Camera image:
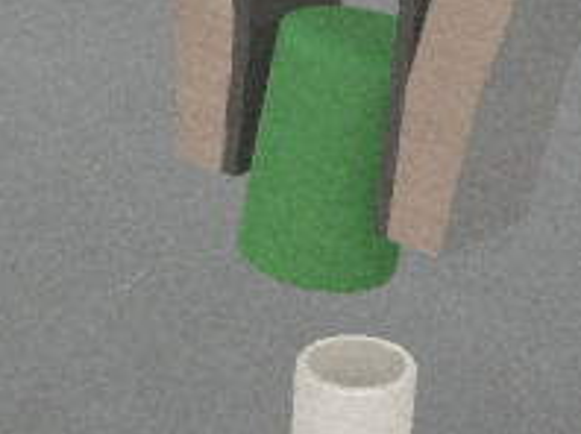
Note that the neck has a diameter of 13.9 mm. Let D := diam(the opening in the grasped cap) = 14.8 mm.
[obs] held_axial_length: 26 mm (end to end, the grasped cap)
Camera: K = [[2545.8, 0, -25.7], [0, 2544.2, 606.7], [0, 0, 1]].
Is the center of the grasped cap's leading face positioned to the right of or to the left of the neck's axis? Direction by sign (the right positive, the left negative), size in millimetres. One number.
-5.5

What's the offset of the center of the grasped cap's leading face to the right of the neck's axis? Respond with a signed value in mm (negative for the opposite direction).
-5.5
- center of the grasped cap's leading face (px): (315, 254)
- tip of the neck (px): (356, 363)
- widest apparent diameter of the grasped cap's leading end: 163 px
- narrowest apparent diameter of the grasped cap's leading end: 71 px
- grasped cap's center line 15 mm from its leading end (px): (343, 132)
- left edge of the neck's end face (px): (296, 359)
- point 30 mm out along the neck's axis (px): (375, 122)
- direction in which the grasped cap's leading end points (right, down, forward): [-0.12, 0.81, 0.57]
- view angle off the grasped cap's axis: 64°
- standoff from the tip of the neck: 13.7 mm
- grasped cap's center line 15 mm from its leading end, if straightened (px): (323, 131)
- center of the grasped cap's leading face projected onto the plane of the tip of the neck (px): (308, 361)
